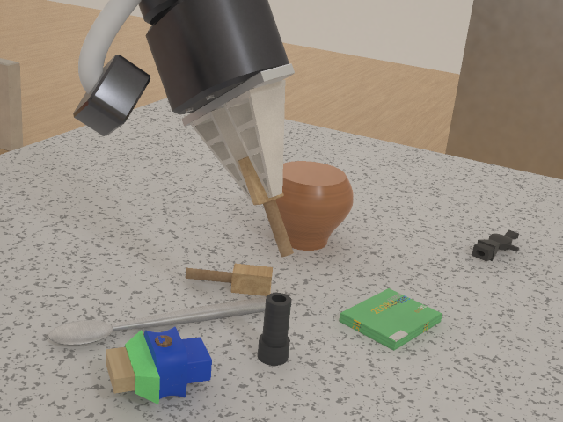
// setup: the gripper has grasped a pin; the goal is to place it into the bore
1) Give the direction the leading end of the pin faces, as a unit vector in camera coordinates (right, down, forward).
[0.33, 0.94, 0.07]

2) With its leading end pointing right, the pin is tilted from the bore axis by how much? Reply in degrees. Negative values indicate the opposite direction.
25

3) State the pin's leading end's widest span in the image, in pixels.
13 px

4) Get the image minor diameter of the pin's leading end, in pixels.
2 px

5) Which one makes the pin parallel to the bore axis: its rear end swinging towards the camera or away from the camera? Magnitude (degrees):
Towards, 18 deg

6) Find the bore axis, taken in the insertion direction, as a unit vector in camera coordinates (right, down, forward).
[-0.09, 0.92, 0.38]

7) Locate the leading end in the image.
(287, 254)

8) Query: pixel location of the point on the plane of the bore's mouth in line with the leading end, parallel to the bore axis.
(282, 299)

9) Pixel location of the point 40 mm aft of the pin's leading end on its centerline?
(266, 194)

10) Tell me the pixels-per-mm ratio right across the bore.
1.6

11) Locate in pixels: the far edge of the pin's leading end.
(288, 253)

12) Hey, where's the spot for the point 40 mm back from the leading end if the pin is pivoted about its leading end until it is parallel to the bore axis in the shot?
(293, 195)

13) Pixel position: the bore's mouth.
(278, 298)

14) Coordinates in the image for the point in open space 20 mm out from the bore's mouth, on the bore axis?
(281, 270)
